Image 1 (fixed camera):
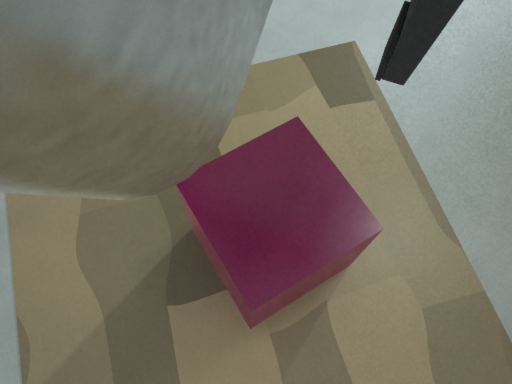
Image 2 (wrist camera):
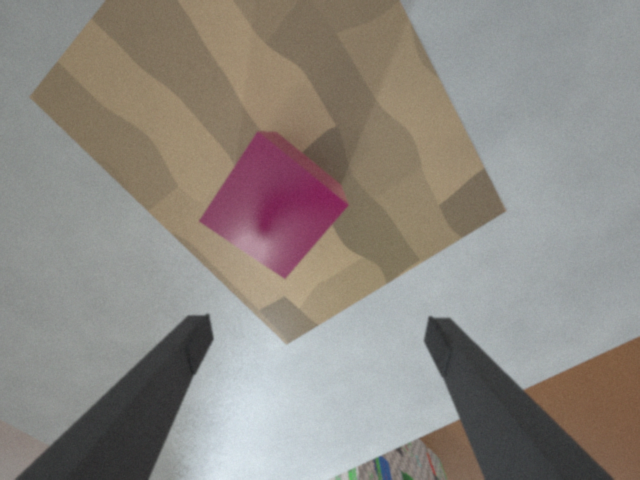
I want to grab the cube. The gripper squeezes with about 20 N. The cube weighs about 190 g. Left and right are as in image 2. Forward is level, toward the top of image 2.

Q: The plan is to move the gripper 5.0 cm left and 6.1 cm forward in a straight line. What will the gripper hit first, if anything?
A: Nothing
